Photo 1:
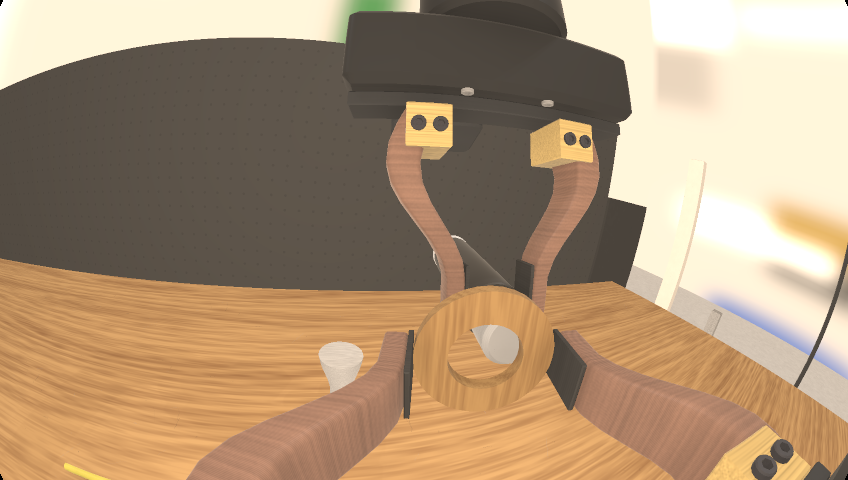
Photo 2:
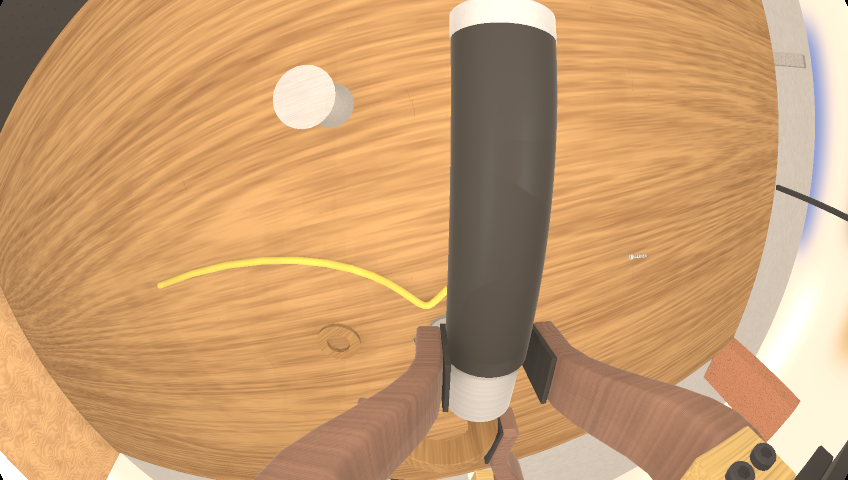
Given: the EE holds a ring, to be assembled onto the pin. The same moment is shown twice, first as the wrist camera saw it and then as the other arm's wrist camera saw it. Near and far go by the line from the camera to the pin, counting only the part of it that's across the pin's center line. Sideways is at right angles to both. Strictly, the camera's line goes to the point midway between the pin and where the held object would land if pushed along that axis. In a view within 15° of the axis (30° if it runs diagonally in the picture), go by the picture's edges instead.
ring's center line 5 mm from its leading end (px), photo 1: (485, 358)
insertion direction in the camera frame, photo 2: [0.00, -0.95, -0.32]
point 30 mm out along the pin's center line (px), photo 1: (550, 391)
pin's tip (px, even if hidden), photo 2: (477, 400)
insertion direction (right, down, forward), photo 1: [-0.10, -0.22, 0.97]
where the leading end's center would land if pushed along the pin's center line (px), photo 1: (478, 340)
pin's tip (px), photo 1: (514, 340)
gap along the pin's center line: 6.6 mm
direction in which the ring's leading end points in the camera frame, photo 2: [0.12, -0.95, -0.29]
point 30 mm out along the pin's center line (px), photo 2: (469, 442)
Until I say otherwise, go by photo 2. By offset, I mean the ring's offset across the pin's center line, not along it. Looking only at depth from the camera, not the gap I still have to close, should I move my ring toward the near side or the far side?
Toward the far side.
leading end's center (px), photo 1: (483, 350)
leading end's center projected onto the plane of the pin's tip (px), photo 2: (440, 405)
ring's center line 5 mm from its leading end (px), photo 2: (437, 423)
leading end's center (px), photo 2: (439, 415)
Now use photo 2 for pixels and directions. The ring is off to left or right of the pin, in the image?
Left
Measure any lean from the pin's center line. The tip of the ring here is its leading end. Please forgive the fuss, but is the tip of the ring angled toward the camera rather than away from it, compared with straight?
No
